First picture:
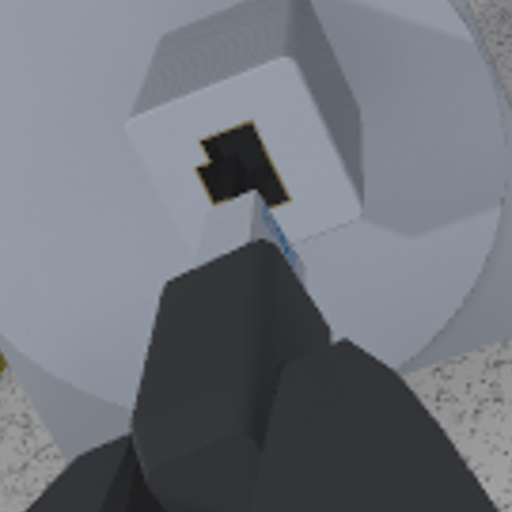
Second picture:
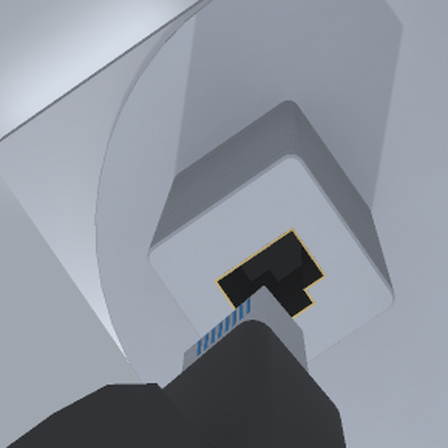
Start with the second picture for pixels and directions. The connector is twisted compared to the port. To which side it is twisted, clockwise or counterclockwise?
Counterclockwise
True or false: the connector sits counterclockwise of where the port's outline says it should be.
True.
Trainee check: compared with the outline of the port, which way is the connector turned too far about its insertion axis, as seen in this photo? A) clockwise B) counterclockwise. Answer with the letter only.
B
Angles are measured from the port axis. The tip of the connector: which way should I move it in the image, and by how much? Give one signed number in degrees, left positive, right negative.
-2°
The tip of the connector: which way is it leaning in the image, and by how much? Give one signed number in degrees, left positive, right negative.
2°
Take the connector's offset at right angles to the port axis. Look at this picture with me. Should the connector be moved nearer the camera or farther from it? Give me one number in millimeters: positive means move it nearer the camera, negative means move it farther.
-2.2 mm
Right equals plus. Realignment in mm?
2.9 mm
